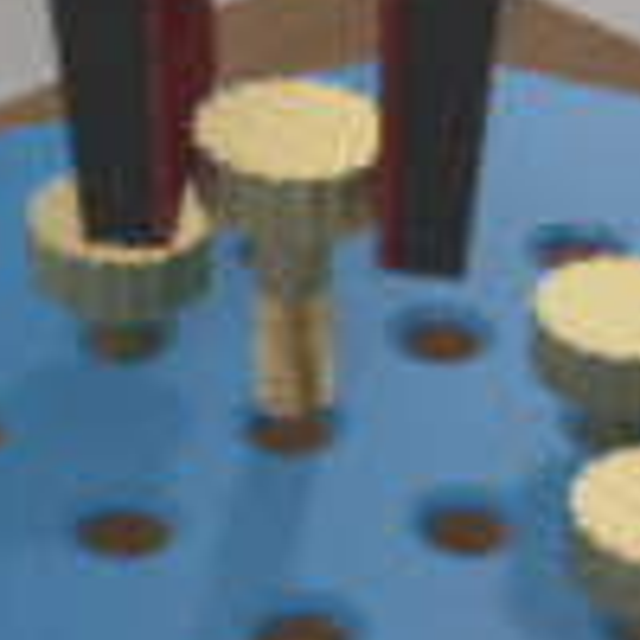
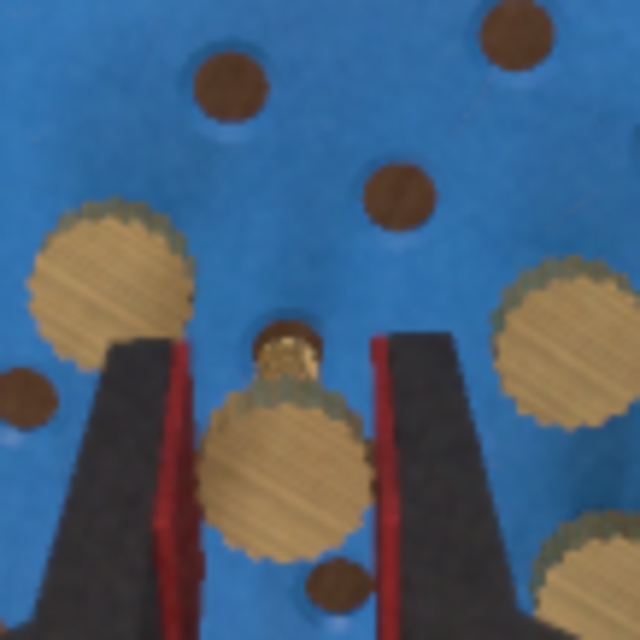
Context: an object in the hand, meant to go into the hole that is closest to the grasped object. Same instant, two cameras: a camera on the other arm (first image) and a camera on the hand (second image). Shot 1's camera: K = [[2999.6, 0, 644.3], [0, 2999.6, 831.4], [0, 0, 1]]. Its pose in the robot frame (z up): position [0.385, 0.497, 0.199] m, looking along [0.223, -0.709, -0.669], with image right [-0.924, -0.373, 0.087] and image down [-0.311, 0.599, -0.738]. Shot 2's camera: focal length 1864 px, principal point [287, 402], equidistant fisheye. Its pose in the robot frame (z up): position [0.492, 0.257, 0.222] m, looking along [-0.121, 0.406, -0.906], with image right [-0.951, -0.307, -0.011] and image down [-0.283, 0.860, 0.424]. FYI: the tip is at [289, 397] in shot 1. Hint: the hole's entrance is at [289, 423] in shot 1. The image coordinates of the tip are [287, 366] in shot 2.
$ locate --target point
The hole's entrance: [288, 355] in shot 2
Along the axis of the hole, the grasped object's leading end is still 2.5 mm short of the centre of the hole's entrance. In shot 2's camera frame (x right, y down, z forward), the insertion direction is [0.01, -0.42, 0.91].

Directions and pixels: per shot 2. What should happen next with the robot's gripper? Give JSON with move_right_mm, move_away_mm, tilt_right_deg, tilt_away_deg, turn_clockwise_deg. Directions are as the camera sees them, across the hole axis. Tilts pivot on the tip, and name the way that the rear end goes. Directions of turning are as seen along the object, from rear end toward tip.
{"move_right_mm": 0.0, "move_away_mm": 0.0, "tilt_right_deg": 0, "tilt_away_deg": 0, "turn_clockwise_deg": 0}
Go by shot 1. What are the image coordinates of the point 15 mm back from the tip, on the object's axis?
[291, 227]
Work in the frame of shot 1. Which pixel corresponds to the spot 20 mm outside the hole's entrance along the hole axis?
[291, 197]
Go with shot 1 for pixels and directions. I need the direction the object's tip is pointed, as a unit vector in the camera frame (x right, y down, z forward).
[-0.09, 0.74, 0.67]
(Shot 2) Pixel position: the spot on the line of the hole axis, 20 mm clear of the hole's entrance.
[285, 453]
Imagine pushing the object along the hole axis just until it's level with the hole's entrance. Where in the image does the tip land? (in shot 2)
[288, 355]
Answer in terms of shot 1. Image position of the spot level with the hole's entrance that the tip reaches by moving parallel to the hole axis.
[289, 423]
